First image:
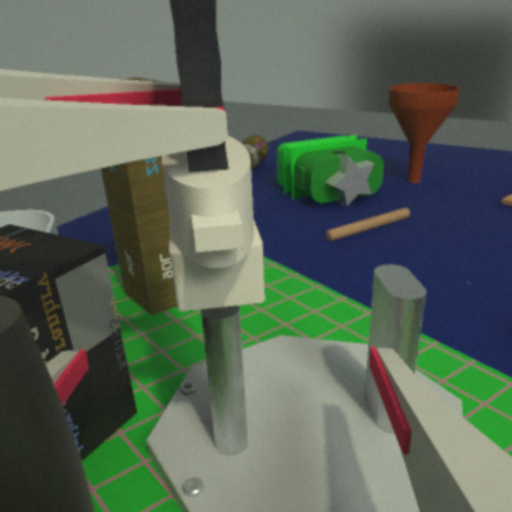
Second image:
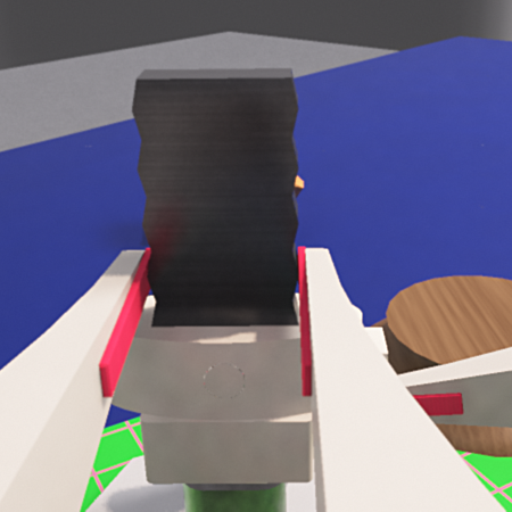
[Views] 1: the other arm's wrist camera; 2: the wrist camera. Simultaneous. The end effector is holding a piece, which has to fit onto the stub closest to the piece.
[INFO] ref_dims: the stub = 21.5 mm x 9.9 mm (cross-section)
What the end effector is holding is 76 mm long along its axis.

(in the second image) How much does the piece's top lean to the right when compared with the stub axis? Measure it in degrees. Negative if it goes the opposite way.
0
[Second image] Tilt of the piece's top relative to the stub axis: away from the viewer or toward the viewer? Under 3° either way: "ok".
ok
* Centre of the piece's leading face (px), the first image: (216, 277)
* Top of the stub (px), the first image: (218, 298)
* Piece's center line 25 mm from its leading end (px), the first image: (207, 181)
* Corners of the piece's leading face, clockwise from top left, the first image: (176, 256), (248, 249), (265, 303), (177, 312)
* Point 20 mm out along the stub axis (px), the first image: (211, 226)
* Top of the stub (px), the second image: (234, 473)
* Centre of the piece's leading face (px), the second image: (232, 448)
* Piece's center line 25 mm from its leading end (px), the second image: (227, 343)
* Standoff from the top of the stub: 0.6 cm
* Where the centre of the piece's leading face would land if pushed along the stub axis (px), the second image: (233, 472)
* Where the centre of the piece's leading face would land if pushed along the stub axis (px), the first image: (218, 298)
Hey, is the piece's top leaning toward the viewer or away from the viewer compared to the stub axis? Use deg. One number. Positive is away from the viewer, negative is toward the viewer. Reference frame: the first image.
0
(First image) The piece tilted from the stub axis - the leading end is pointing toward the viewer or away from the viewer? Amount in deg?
0°
